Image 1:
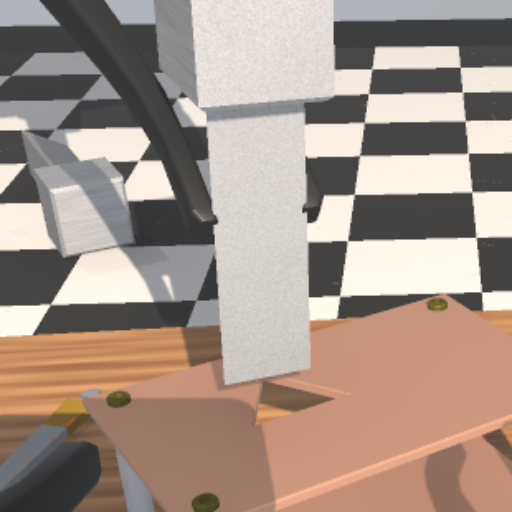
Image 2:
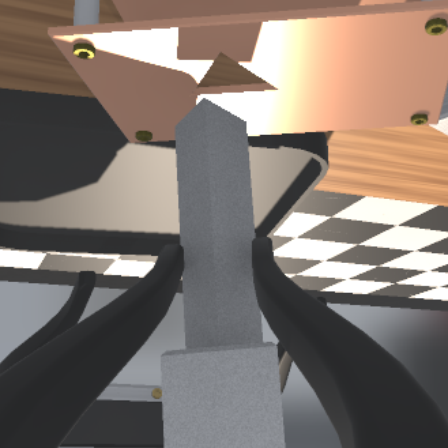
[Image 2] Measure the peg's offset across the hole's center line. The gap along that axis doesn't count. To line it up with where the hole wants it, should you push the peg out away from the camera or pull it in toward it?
Pull in
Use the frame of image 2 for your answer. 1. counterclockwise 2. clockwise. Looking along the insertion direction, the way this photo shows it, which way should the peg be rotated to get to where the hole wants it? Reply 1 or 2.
1
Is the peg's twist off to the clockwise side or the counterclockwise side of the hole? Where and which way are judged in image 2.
clockwise
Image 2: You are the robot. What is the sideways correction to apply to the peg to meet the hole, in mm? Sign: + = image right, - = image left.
+4.9 mm
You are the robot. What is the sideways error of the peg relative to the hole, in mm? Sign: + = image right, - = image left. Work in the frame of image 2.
-4.9 mm
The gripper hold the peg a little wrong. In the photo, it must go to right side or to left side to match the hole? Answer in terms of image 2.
Right side
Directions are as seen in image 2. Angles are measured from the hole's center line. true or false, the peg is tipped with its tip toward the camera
true
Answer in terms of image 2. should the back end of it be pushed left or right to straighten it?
left
